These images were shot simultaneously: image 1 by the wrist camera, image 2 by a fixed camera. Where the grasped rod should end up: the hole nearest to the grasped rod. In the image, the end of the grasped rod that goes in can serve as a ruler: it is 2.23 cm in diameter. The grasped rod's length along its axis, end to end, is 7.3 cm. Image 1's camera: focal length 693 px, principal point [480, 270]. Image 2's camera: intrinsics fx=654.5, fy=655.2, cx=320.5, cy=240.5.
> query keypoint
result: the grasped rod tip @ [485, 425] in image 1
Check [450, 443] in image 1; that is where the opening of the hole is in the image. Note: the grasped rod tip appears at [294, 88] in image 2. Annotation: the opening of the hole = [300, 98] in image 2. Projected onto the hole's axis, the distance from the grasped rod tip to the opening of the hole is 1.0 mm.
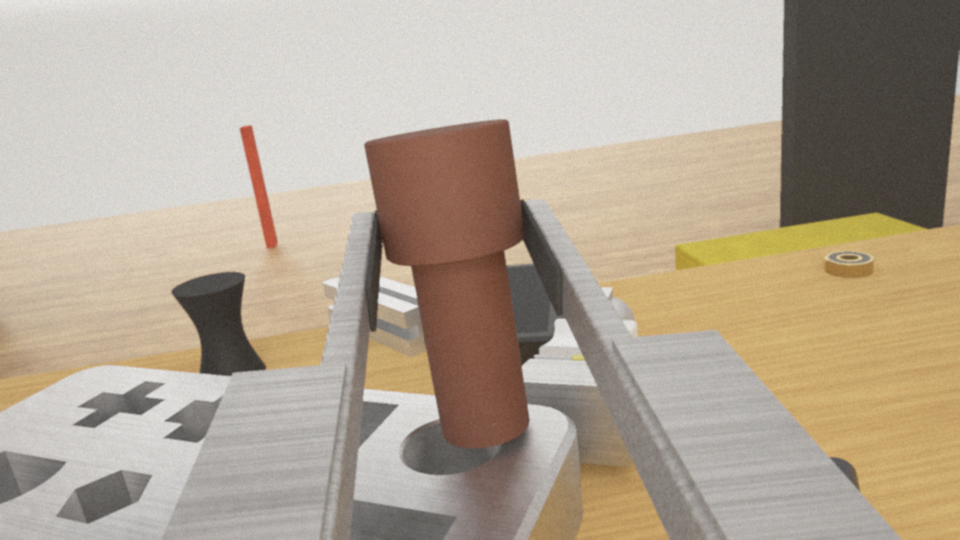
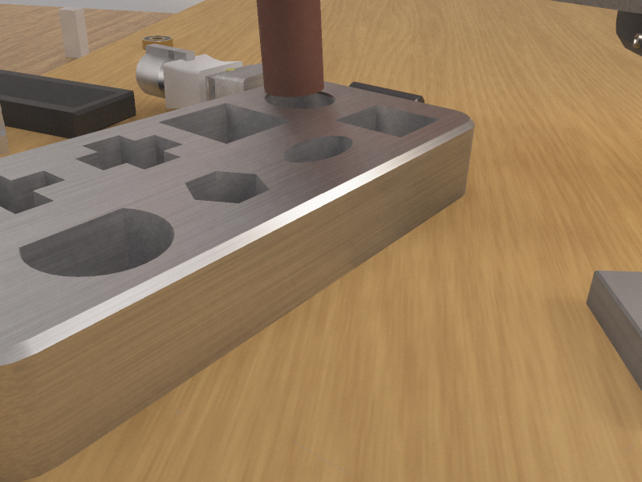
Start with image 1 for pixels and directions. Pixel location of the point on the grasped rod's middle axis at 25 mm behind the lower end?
[470, 332]
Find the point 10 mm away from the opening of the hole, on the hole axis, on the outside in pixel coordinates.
[445, 407]
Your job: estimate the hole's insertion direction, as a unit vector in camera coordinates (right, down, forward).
[0.12, 0.94, 0.31]
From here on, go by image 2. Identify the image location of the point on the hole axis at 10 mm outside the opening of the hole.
[300, 70]
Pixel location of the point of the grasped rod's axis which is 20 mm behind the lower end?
[290, 33]
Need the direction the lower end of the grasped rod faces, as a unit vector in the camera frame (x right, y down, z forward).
[0.05, 0.88, 0.48]
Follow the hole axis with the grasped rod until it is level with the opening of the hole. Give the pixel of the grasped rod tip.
[294, 91]
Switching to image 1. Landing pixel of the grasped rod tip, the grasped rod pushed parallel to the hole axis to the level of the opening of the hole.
[486, 428]
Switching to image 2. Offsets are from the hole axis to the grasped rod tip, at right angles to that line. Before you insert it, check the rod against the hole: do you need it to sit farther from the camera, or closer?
Closer
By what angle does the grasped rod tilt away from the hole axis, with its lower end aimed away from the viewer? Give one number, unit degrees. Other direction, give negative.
+1
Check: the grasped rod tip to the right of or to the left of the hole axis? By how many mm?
Left, 2 mm
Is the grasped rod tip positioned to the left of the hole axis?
Yes
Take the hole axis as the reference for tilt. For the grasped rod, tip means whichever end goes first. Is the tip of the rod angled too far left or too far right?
Too far right
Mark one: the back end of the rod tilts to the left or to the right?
left
